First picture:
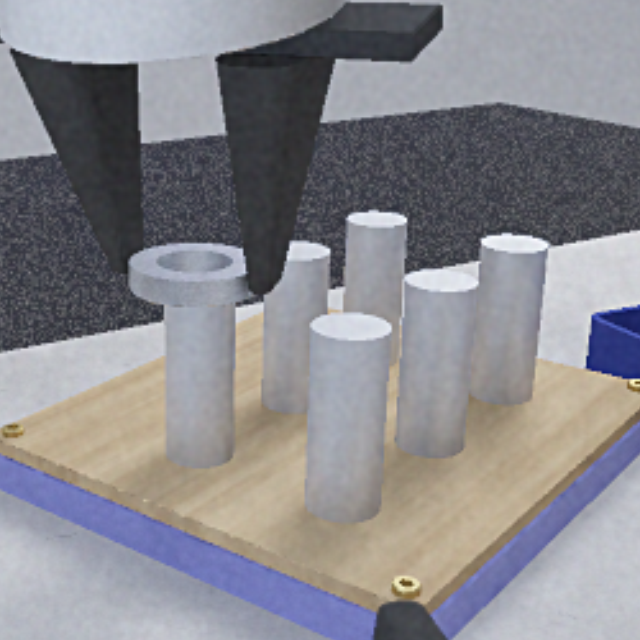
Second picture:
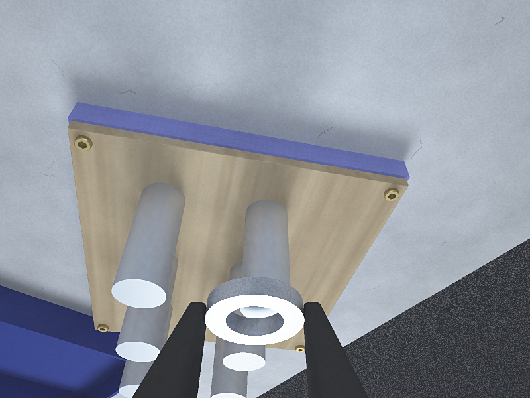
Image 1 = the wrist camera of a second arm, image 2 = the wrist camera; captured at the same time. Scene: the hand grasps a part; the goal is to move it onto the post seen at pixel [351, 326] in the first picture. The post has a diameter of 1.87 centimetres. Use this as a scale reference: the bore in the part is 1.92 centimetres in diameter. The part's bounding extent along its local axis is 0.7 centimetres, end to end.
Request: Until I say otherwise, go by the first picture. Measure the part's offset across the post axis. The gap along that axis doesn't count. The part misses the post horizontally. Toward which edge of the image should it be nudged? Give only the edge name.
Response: right
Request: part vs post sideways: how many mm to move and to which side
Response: 37.9 mm, right
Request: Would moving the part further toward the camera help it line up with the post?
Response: Yes
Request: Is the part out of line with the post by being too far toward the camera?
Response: No
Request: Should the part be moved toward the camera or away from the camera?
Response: toward the camera
